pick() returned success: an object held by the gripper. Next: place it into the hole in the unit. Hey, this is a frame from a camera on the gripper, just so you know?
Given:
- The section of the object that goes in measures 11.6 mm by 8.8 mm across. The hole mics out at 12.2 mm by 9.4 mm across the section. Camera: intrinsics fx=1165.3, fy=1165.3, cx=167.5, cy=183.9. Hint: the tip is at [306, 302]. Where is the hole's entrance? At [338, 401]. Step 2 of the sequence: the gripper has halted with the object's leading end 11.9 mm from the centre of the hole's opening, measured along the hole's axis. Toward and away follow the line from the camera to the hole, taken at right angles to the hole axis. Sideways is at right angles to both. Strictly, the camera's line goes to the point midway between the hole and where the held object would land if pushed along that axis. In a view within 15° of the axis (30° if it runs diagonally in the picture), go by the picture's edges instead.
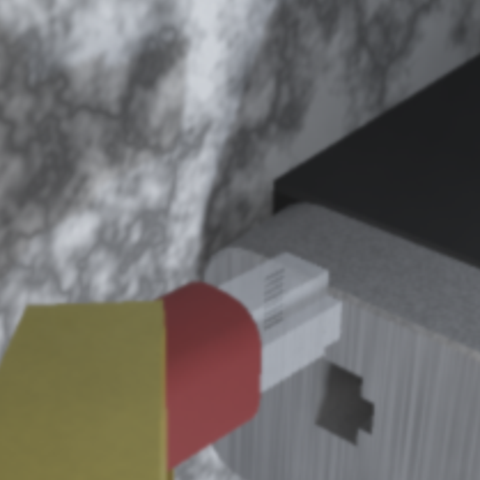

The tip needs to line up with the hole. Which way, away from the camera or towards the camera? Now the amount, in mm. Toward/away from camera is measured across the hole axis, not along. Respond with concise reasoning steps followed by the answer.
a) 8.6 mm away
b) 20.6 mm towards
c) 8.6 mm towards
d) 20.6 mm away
Tip at [306, 302], hole at [338, 401]
Gap along the axis ≈ 11.9 mm
Pushed straight in, it lands at [360, 261]
Its miss has a component of 106.9 px towards the camera
Scale that way ≈ 5.18 px/mm
Offset = 106.9 / 5.18 = 20.6 mm
Final answer: d

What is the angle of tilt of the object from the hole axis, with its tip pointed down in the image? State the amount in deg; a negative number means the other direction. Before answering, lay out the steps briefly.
Tip at [306, 302]
20 mm back along its center line: [190, 367]
If it were straight, that would be at [200, 382]
The difference has a component of 18.1 px up in the image
At about 9.12 px/mm, that's 18.1 / 9.12 = 2.0 mm
Its tail end leans asin(2.0 / 20) = 6° that way, so its tip points down in the image
Final answer: +6

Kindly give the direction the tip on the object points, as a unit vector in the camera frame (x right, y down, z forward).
[0.72, -0.30, 0.63]

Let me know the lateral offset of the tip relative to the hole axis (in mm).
24.0
